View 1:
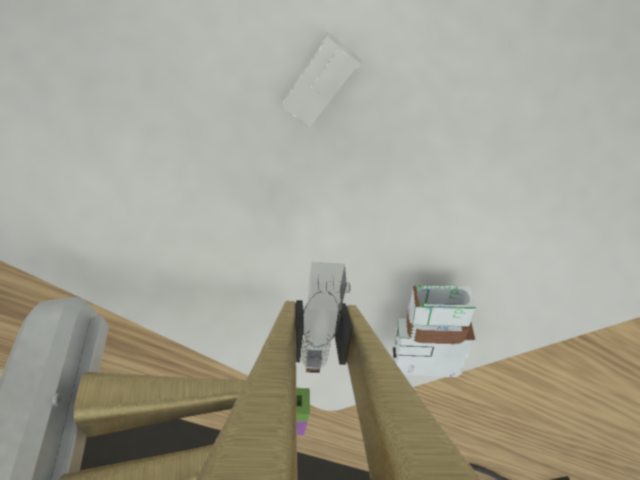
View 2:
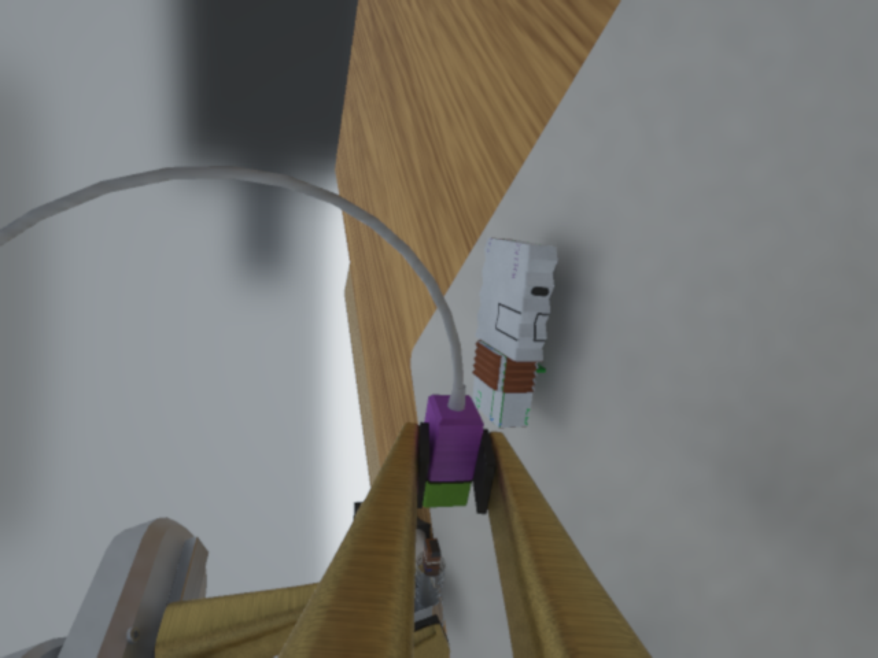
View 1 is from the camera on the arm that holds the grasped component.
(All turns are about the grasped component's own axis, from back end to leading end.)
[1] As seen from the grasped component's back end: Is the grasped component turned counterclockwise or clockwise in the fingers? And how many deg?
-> 0.1° clockwise
